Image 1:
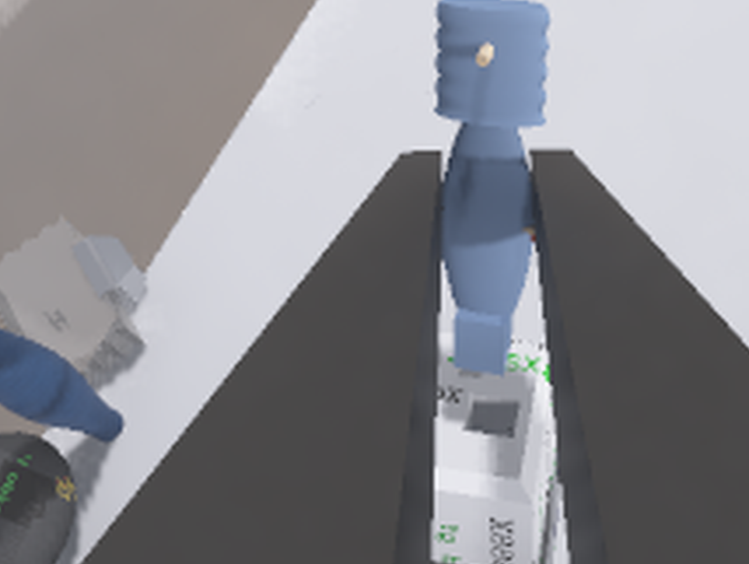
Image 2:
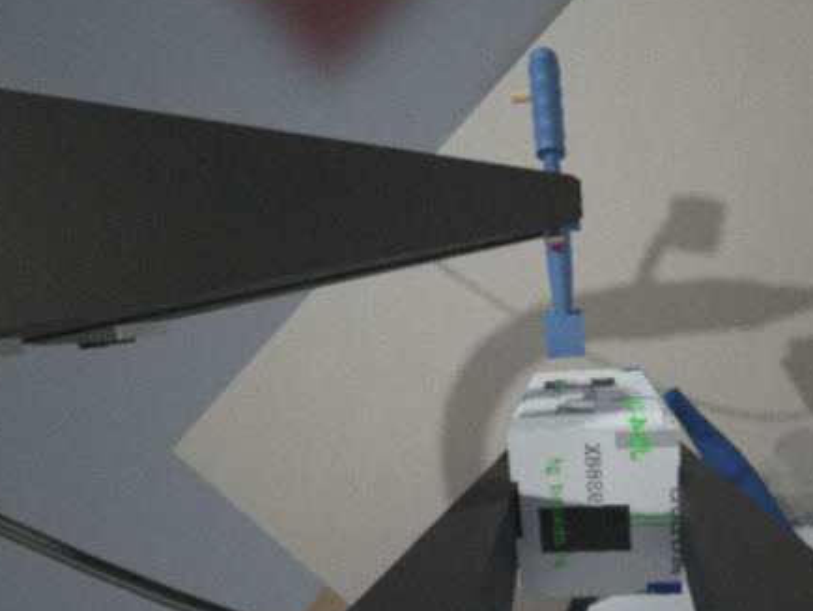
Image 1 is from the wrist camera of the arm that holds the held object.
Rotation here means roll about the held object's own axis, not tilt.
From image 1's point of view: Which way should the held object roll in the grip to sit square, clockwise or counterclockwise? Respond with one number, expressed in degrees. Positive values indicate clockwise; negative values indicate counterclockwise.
-11
